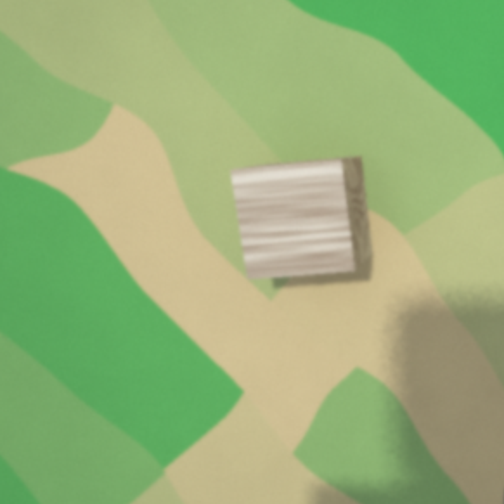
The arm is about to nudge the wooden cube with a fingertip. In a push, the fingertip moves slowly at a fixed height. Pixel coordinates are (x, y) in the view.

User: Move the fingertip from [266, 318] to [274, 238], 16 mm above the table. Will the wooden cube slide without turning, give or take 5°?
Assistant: No.
